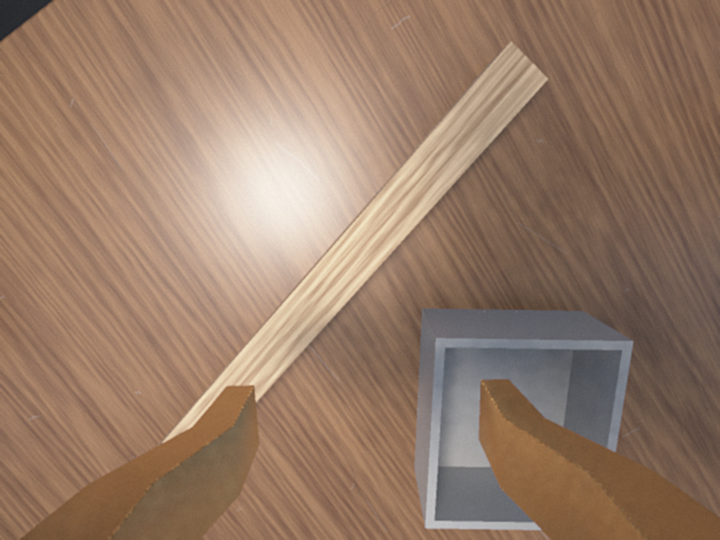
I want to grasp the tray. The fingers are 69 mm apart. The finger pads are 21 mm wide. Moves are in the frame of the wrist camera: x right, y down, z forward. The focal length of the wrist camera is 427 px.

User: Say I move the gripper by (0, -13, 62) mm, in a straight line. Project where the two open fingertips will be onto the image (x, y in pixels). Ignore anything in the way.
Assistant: (290, 340) and (441, 336)

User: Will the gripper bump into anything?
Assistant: Yes.

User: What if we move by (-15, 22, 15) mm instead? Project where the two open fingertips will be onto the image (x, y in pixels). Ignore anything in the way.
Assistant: (225, 463) and (424, 459)

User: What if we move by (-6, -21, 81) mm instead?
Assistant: (284, 318) and (422, 314)

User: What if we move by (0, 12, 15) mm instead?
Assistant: (267, 435) and (467, 430)
